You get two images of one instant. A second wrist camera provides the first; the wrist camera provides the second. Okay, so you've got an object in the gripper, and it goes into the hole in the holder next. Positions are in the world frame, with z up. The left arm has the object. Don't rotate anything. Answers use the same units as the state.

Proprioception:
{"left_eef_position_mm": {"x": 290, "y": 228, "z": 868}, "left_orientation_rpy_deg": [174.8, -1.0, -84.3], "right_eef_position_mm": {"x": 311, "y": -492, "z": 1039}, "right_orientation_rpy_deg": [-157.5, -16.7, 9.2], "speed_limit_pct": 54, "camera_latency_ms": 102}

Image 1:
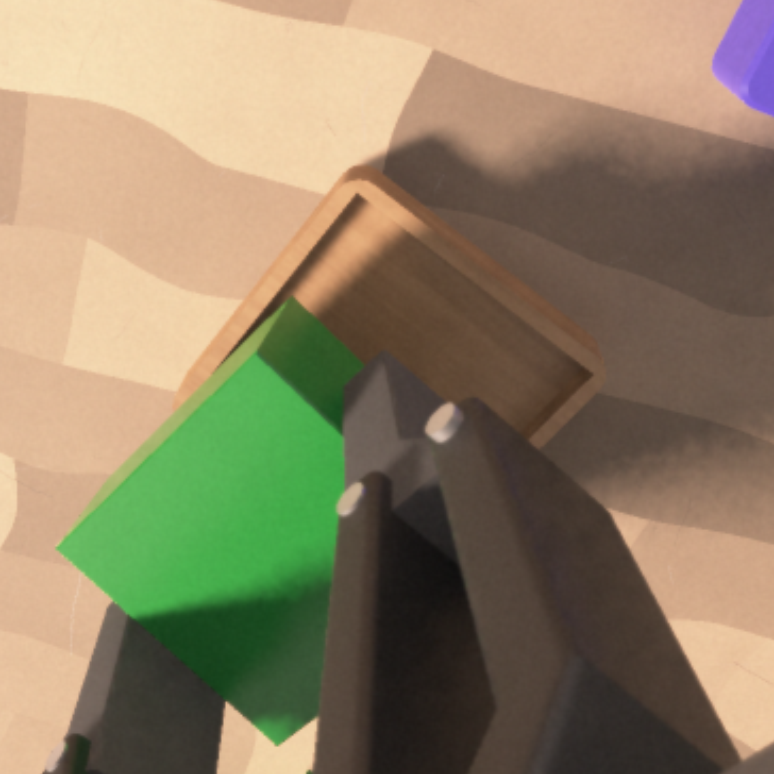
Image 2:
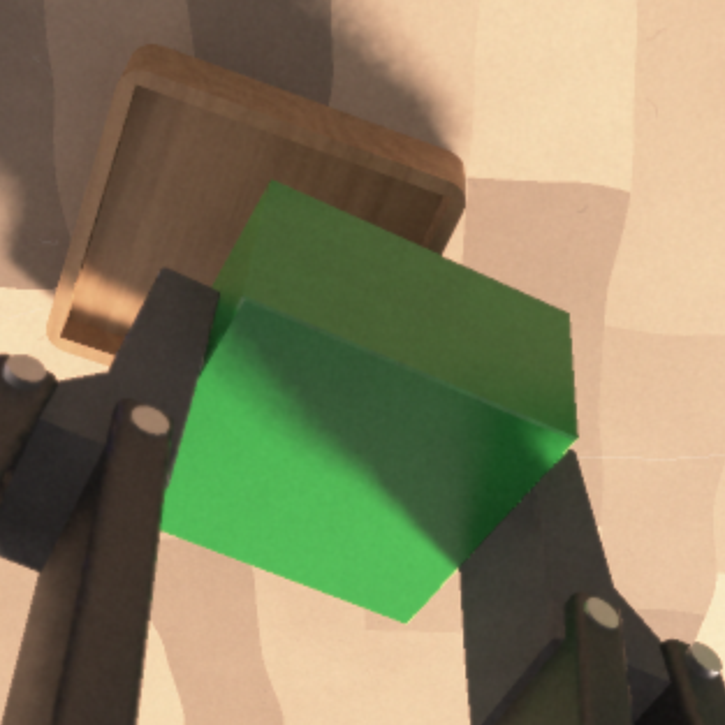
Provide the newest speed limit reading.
54%
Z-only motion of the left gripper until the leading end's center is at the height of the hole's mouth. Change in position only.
{"x": 0, "y": 0, "z": -9}
